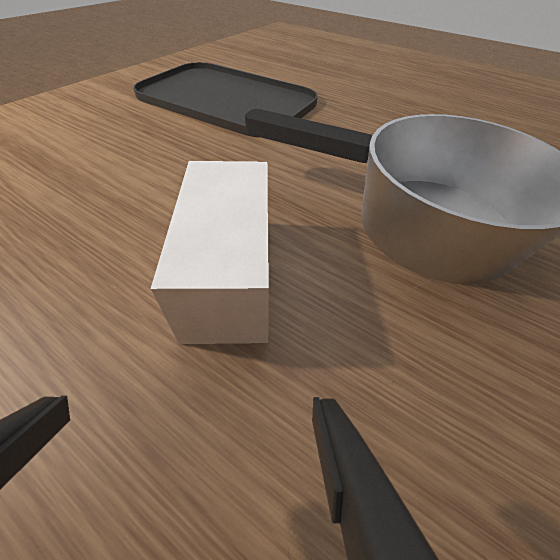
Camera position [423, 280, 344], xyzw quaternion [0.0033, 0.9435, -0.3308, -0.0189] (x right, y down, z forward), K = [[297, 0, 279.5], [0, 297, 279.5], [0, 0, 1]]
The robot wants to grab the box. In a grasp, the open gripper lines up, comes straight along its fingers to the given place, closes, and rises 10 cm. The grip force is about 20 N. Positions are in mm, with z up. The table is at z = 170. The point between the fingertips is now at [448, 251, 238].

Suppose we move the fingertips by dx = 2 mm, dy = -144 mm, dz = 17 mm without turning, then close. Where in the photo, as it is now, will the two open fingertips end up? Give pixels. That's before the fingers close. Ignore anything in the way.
[155, 143] and [292, 147]

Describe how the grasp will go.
The fingers miss it, and close on air.

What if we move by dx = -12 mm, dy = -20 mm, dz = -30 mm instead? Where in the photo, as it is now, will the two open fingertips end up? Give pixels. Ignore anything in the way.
[149, 380] and [326, 382]

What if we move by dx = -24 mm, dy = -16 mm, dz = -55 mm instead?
[186, 405] and [343, 406]
